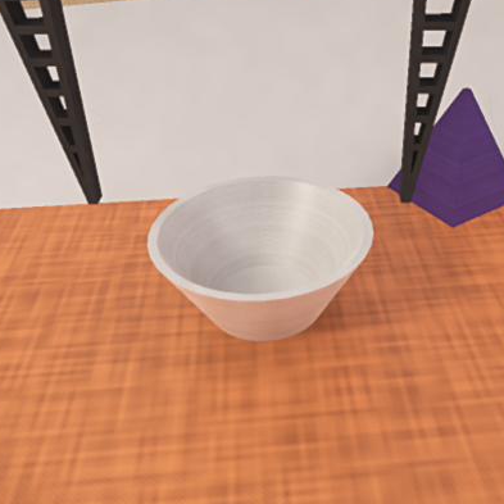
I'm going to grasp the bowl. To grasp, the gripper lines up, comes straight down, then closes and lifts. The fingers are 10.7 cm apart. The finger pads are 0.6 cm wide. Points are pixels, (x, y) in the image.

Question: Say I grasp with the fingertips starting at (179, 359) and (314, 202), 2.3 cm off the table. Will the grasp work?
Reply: Yes
